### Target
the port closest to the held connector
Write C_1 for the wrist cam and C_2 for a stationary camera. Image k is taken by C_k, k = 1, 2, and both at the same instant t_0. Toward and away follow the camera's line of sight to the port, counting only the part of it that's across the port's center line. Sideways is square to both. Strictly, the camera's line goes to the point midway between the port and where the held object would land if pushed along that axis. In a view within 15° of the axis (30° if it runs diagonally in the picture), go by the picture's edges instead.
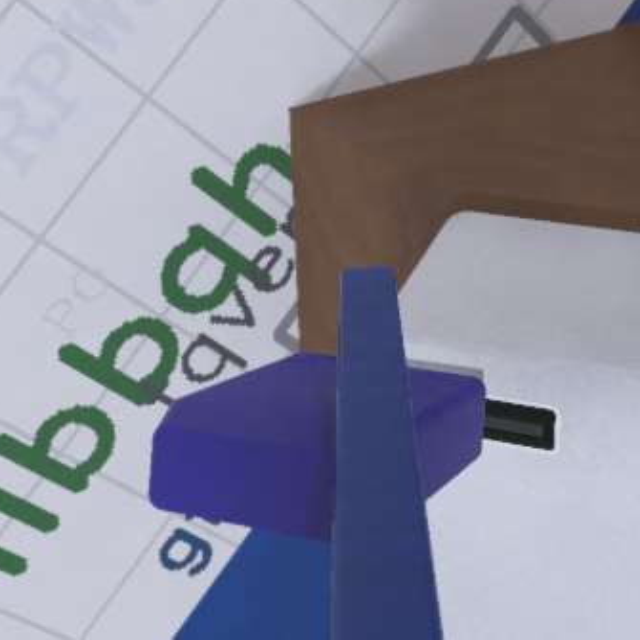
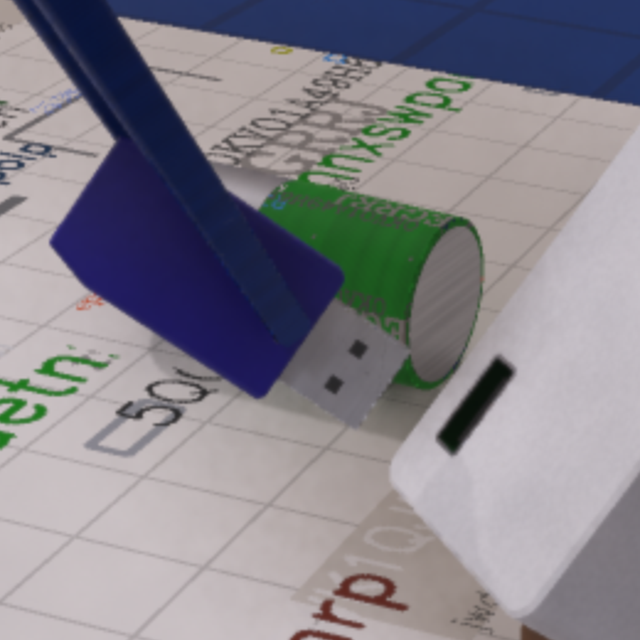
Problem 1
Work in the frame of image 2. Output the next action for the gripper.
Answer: Tilt the held connector's tail end 21 degrees nearer to the camera, pivoting on its leading end. Shift the held connector 5 mm toward the top of the picture and 9 mm nearer to the camera. Then slide it straight in.
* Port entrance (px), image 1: [496, 420]
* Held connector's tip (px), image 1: [424, 383]
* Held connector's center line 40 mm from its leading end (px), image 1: [262, 472]
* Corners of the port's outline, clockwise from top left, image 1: [438, 389], [555, 410], [554, 451], [438, 430]
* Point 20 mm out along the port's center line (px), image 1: [442, 537]
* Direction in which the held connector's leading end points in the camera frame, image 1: [0.35, 0.02, 0.94]
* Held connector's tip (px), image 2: [382, 388]
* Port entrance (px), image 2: [475, 405]
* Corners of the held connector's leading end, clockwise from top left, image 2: [407, 345], [411, 352], [356, 432], [352, 424]
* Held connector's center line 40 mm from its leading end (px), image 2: [107, 205]
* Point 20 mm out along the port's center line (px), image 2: [359, 330]
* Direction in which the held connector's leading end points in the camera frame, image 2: [0.79, 0.53, 0.30]
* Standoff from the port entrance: 7 mm
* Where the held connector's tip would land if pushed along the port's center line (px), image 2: [423, 414]
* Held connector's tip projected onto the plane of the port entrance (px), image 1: [444, 346]
